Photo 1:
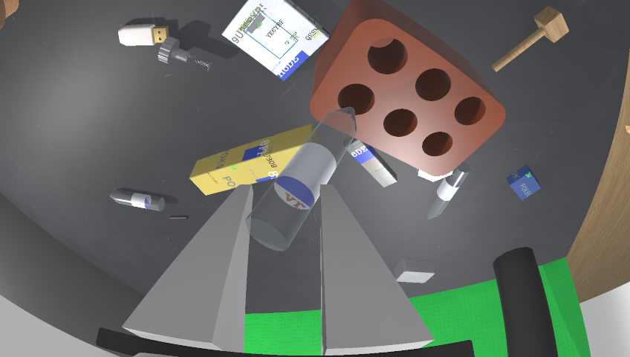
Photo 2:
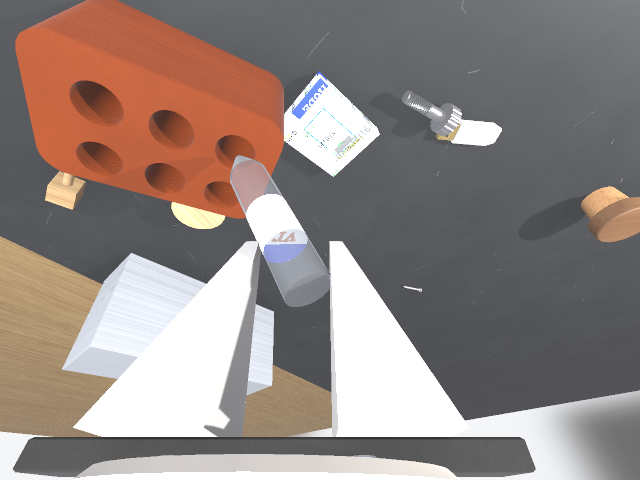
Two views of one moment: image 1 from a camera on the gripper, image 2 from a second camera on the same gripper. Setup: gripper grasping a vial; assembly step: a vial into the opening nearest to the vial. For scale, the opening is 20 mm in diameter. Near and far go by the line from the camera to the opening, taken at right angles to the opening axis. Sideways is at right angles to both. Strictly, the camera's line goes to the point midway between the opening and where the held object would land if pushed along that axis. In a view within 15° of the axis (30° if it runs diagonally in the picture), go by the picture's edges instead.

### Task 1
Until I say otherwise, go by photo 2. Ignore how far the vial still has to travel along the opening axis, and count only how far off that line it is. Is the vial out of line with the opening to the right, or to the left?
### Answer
right
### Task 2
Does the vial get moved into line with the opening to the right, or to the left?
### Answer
left
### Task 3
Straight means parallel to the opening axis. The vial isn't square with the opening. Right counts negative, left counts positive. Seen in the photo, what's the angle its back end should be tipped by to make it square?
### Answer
20°
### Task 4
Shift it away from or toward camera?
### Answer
Away
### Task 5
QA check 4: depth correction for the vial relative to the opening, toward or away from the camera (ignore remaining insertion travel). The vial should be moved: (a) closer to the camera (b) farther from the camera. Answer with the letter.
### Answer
b
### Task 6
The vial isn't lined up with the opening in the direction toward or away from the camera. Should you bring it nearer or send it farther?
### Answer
Farther
